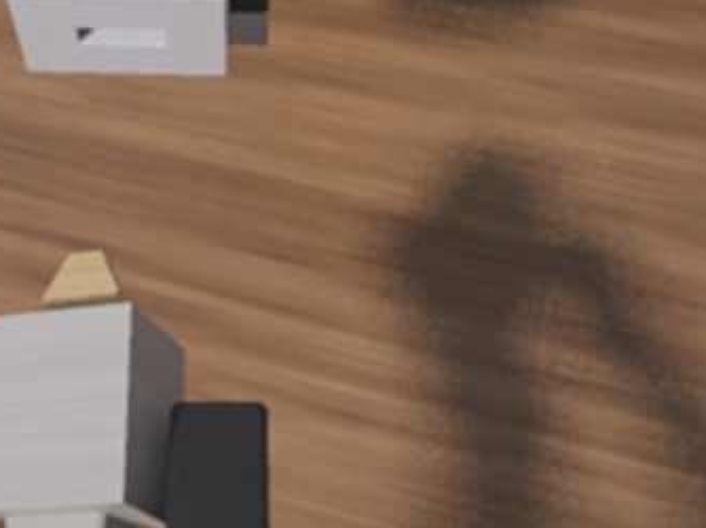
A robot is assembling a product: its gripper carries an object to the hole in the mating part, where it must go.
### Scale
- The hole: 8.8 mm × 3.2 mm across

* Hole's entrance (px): (121,37)
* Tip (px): (87,254)
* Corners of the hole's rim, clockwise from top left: (76,28), (163,30), (164,45), (79,43)
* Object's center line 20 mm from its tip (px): (75,451)
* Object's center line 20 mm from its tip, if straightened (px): (71,452)
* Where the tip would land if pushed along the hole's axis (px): (101,63)
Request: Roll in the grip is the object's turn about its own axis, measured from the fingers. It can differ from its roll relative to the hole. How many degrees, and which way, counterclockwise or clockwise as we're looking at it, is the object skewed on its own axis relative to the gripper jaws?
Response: 18 degrees counterclockwise
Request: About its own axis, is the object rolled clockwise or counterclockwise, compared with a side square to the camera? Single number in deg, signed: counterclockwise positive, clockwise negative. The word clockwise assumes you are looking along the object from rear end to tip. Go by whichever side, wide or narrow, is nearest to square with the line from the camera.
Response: 25
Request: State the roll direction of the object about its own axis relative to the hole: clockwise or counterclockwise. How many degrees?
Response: Counterclockwise, 18°
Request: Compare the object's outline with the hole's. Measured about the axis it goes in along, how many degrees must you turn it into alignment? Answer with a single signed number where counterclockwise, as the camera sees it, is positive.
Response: -18 degrees
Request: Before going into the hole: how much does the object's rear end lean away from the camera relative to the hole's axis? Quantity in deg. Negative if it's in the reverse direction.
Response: -1
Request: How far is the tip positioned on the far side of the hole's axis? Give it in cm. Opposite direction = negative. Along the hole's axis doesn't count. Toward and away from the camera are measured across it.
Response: 0.61
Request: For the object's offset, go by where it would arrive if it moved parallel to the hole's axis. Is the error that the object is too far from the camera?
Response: Yes
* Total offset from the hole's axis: 0.63 cm
